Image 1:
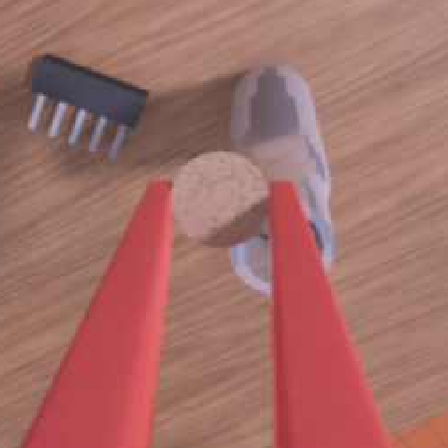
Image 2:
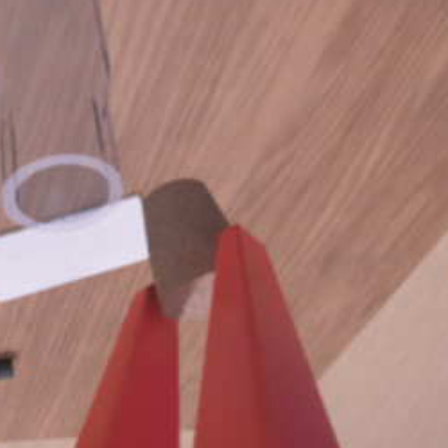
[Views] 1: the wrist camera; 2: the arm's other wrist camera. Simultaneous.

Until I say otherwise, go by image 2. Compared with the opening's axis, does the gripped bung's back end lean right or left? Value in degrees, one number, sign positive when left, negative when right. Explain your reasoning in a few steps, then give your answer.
Leading end at [174, 199]
20 mm back along its center line: [202, 277]
If it were straight, that would be at [192, 275]
The difference has a component of 10.5 px right
At about 4.9 px/mm, that's 10.5 / 4.9 = 2.1 mm
Its back end leans asin(2.1 / 20) = 6° that way, so its leading end points left
Answer: -6
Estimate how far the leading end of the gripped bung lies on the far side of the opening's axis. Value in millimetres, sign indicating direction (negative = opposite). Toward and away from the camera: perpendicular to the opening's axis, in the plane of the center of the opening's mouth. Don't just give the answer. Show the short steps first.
Image 2: leading end at [174, 199], opening at [63, 195]
Image 1: leading end at [226, 172], opening at [282, 247]
Let g be the gap along the axis, d the offset away from image 2's camera, and s the offset to the right in image 2
s ≈ 23.0 mm
In image 2 it looks 3.8 mm out along the axis: 0.77 g + 0.64 d - 0.06 s = 3.8
In image 1 it looks -17.9 mm out along the axis: 0.46 g - 0.63 d - 0.63 s = -17.9
Solving: g = 1.4 mm, d = 6.4 mm
Answer: 6.4
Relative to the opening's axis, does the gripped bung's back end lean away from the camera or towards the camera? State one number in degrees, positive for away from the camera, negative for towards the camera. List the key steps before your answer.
If it were straight, the gripped bung would be seen about 52° from end-on
It's seen about 59° from end-on
Its back end leans 59 - 52 = 7° away from the camera, so its leading end points towards the camera
Answer: 7
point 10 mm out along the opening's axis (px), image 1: [283, 268]
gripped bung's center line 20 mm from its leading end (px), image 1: [221, 194]
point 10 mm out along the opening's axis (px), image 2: [68, 233]
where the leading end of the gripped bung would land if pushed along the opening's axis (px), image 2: [173, 194]
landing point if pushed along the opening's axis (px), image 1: [226, 169]
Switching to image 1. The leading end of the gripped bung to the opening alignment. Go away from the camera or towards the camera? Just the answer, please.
away
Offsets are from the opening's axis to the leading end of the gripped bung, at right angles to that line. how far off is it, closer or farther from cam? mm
closer, 19.9 mm
